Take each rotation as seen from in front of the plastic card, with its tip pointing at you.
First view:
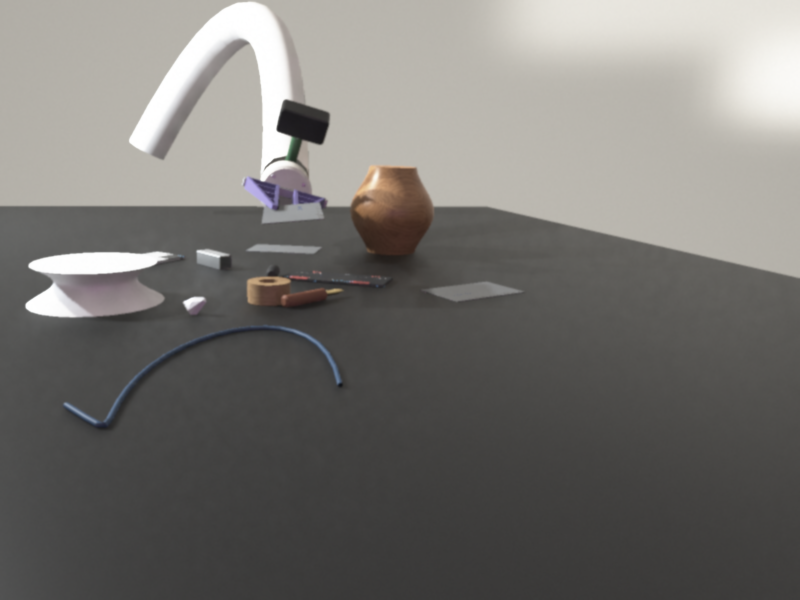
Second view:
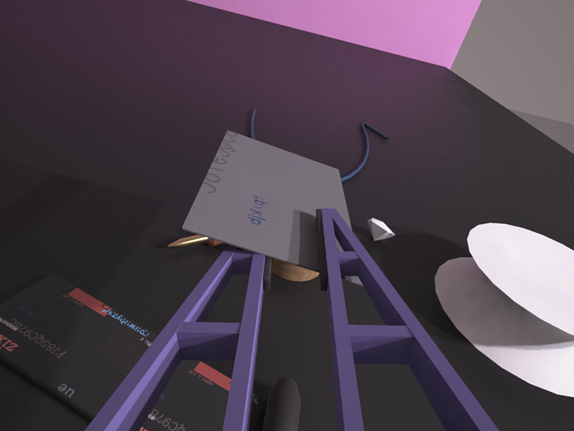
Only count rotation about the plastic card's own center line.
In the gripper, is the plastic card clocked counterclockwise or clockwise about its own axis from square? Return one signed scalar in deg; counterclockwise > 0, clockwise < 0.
20
